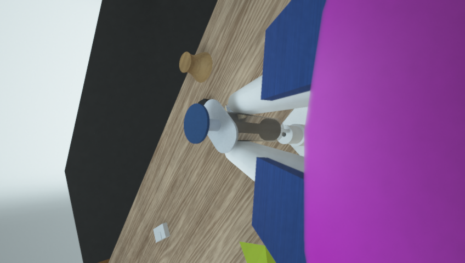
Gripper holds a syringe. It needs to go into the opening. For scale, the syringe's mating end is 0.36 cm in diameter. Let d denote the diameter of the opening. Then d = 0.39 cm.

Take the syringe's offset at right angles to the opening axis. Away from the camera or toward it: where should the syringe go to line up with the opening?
Away from it
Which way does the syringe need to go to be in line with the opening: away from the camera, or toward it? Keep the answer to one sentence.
It needs to go away from the camera.
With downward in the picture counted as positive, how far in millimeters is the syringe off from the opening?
-2.9 mm
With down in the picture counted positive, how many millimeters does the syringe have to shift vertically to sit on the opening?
2.9 mm
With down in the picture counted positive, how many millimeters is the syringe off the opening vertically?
-2.9 mm
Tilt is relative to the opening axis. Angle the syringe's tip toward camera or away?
away
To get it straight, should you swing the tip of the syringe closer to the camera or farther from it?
farther
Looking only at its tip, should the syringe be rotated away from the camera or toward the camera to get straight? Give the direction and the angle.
Away from the camera, 2°
